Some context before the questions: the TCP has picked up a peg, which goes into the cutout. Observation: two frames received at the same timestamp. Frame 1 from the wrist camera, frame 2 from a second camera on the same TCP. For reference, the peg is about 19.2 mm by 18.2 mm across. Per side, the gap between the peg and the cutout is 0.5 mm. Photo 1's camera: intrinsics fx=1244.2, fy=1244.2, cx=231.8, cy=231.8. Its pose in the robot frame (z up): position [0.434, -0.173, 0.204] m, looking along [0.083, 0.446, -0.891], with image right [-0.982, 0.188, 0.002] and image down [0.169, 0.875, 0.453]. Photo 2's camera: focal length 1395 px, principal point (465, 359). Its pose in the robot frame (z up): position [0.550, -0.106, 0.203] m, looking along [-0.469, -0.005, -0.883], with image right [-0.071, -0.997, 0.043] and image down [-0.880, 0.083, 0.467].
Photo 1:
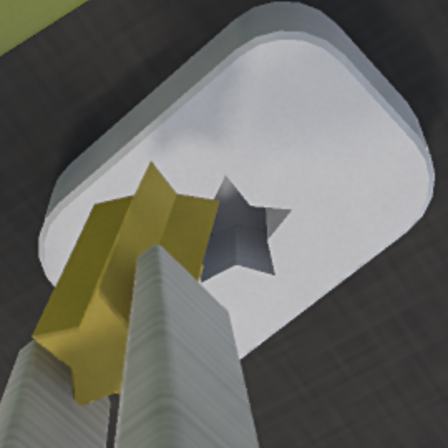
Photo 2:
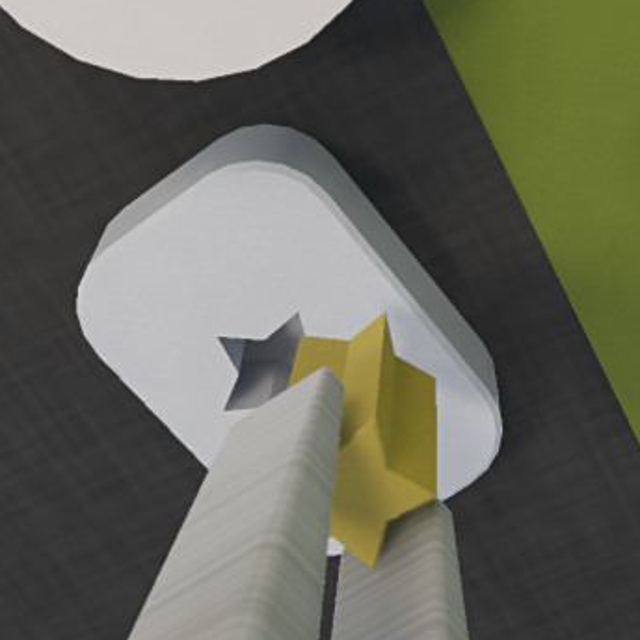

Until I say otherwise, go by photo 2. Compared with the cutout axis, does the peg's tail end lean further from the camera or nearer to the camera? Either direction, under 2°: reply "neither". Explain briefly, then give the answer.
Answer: If it were straight, the peg would be seen about 29° from end-on
It's seen about 22° from end-on
Its tail end leans 29 - 22 = 7° nearer to the camera, so its tip points further from the camera
=> Nearer

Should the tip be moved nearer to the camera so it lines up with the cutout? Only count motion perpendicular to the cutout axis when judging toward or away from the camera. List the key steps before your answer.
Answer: Photo 2: tip at (362, 376), cutout at (278, 373)
Photo 1: tip at (159, 219), cutout at (232, 233)
Let g be the gap along the axis, d the offset away from photo 2's camera, and s the offset to the right in photo 2
s ≈ 11.8 mm
In photo 2 it looks -1.4 mm out along the axis: 0.48 g + 0.87 d - 0.05 s = -1.4
In photo 1 it looks -11.0 mm across the axis (right is positive): 1.0 d + 0.03 s = -11.0
Solving: g = 18.9 mm, d = -11.4 mm
=> No

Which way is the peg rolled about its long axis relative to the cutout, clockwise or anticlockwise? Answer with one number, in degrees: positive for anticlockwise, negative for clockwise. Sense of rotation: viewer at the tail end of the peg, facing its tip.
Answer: -1

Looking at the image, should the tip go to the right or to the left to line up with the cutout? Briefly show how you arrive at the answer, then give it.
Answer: Tip at (362, 376), cutout at (278, 373)
Gap along the axis ≈ 18.9 mm
Pushed straight in, it lands at (365, 315)
Its miss has a component of 79.7 px to the right
Scale that way ≈ 6.73 px/mm
Offset = 79.7 / 6.73 = 11.8 mm
=> Left

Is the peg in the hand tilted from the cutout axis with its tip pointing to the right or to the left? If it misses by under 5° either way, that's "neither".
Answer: neither

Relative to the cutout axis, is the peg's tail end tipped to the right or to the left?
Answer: Left
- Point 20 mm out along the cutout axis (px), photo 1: (233, 292)
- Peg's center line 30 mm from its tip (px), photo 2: (350, 470)
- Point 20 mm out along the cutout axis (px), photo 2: (268, 442)
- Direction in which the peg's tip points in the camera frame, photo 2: [-0.02, -0.35, 0.94]
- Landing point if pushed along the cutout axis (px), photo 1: (165, 168)

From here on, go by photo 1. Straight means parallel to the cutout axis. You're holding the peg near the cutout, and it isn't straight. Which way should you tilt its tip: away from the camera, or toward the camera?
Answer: away

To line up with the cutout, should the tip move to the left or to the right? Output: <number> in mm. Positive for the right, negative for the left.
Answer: 11.7

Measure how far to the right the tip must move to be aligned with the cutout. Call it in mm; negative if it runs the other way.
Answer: 11.7
